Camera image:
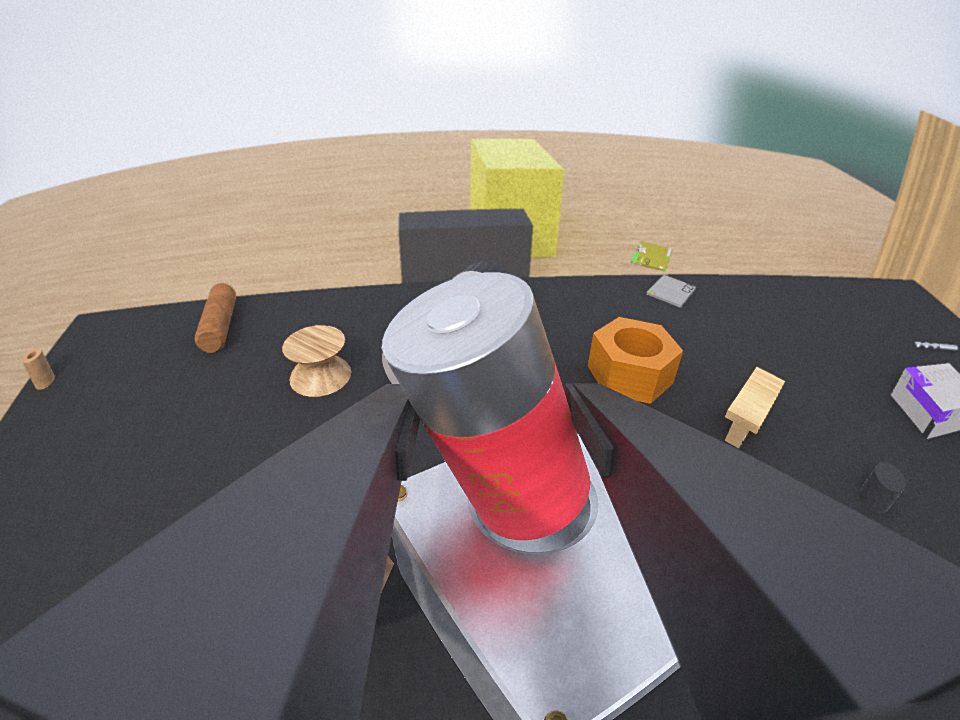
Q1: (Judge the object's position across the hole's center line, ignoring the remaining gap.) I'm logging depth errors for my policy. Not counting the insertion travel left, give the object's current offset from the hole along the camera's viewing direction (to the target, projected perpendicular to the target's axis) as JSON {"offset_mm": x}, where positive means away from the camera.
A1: {"offset_mm": -2.3}

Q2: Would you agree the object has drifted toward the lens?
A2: Yes

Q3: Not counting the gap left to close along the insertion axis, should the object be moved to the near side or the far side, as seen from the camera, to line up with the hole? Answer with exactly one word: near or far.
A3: far

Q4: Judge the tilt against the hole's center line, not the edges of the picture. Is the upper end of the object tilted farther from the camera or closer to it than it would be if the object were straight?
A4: closer

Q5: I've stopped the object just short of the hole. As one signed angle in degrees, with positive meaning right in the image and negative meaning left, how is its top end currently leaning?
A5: -19°

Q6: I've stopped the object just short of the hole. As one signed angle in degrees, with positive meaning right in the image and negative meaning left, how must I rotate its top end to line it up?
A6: 19°

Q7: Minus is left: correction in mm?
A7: 0.7 mm
